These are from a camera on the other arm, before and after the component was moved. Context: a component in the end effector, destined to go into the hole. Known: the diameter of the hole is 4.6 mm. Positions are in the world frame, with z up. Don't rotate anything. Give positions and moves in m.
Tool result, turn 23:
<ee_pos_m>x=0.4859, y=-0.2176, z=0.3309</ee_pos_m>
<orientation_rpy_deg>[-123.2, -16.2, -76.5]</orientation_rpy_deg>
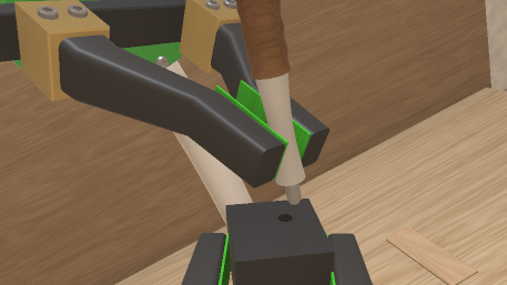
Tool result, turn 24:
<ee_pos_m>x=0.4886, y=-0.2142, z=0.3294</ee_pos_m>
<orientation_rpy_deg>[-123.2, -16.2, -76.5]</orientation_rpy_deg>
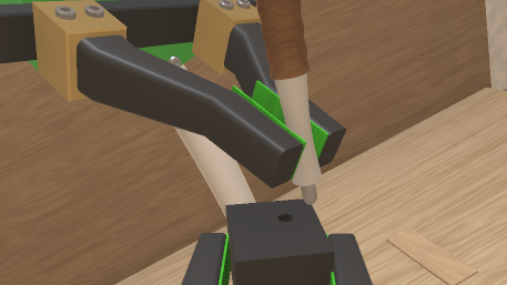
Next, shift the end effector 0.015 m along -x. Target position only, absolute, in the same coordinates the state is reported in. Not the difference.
x=0.4736, y=-0.2142, z=0.3294
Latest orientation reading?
[-123.2, -16.2, -76.5]
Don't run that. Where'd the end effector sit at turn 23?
x=0.4859, y=-0.2176, z=0.3309
